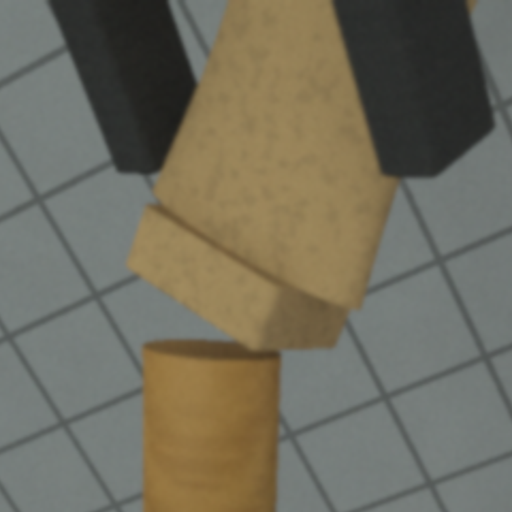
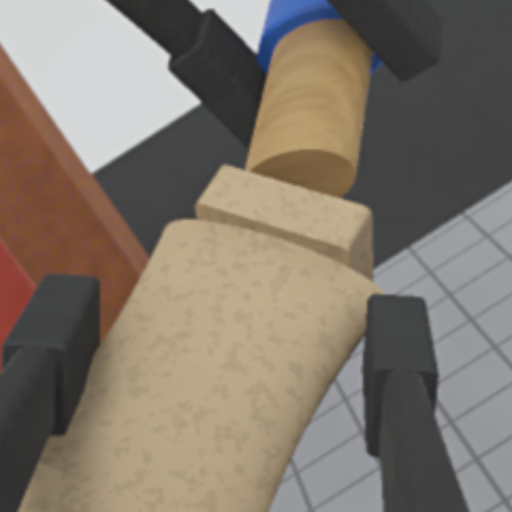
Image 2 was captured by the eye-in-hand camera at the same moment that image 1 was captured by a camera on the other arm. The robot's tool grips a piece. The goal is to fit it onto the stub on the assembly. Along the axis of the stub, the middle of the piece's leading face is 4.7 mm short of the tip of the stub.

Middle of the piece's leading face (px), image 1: (230, 307)
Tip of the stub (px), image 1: (211, 349)
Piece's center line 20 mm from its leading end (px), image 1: (286, 155)
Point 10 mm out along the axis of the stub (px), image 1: (212, 268)
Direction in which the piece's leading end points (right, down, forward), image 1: [-0.35, 0.85, 0.40]
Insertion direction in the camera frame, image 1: [-0.03, 0.95, 0.32]
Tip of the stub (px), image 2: (297, 182)
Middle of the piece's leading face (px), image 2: (298, 224)
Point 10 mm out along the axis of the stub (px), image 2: (288, 226)
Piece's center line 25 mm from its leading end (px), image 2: (221, 351)
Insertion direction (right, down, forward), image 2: [0.13, -0.67, 0.73]
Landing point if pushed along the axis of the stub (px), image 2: (302, 203)
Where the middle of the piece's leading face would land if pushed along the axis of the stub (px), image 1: (229, 344)
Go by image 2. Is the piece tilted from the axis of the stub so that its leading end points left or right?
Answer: Right
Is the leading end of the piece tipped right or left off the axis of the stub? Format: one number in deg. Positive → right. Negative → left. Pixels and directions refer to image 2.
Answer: 16.6
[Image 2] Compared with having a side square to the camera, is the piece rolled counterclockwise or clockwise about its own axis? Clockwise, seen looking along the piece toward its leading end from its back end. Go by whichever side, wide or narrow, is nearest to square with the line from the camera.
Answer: Counterclockwise
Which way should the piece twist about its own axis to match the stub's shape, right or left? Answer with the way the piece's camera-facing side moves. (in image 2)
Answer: Left
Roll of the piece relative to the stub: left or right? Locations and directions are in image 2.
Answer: Right
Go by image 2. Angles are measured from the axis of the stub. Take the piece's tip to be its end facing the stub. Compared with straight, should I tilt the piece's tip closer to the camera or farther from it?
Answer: Farther from the camera.
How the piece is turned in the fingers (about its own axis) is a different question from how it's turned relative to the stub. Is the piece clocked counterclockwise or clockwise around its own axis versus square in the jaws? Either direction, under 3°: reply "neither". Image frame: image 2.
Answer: Counterclockwise
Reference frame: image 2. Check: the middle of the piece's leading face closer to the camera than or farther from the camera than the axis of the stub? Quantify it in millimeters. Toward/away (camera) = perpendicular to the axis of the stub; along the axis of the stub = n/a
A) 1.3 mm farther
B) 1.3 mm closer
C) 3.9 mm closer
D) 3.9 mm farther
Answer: D
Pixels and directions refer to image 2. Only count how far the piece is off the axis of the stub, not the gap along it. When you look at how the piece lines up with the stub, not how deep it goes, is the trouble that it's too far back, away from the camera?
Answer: Yes
